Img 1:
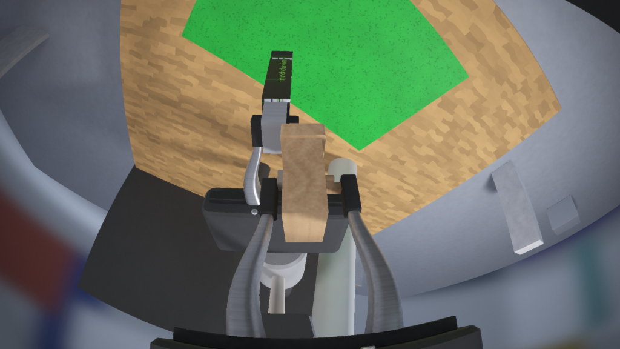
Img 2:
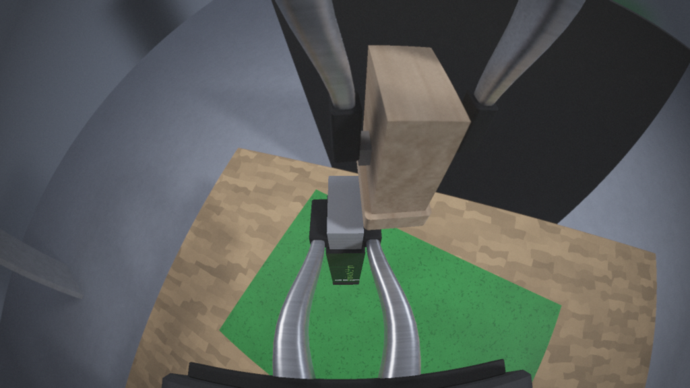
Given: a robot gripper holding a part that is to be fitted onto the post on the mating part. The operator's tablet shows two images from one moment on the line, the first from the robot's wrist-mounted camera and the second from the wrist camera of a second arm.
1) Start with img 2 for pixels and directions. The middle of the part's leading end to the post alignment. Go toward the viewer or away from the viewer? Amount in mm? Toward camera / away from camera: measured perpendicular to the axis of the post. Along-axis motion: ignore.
toward, 5.0 mm
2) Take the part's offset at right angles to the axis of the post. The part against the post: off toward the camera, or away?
away
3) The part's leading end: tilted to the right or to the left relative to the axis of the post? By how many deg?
0.0 degrees
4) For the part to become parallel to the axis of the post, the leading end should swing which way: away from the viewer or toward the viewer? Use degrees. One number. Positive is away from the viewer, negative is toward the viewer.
0.0
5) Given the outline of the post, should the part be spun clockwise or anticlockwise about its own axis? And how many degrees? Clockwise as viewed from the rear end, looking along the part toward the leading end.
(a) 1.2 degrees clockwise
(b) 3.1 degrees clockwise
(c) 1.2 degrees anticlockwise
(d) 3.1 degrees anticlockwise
b
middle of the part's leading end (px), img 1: (302, 146)
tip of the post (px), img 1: (273, 138)
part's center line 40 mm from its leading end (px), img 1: (304, 210)
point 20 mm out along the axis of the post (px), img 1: (271, 165)
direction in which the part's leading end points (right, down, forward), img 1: [-0.03, -0.79, 0.61]
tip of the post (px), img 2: (345, 202)
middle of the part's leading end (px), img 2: (388, 186)
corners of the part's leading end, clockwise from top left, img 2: (355, 152), (408, 150), (425, 225), (363, 230)
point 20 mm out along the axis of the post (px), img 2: (344, 174)
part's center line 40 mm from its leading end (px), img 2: (407, 105)
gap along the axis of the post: 8.1 mm
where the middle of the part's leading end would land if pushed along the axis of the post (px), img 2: (386, 197)
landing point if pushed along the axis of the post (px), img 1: (302, 136)
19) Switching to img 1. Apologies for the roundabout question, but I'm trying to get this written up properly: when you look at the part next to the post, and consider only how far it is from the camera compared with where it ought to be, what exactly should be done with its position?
Move it farther from the camera
